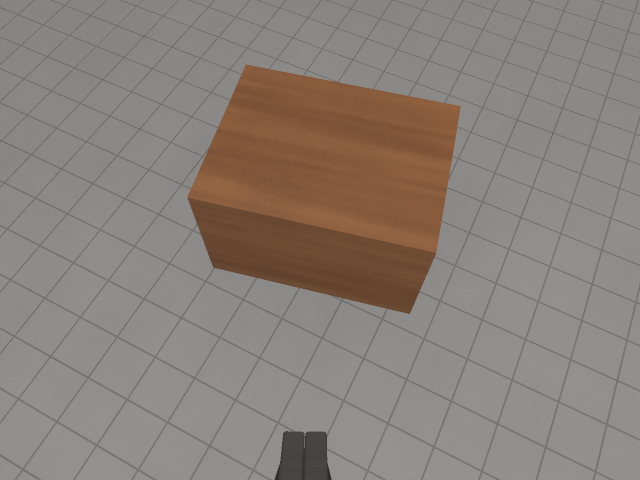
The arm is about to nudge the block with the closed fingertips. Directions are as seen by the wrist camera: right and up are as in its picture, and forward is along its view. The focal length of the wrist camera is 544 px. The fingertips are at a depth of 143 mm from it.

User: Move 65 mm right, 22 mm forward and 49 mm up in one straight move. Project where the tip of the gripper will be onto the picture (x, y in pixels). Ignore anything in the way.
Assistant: [521, 258]

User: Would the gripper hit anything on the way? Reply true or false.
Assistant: false

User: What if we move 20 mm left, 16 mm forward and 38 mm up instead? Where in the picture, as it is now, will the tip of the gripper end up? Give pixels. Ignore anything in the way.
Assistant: [238, 296]
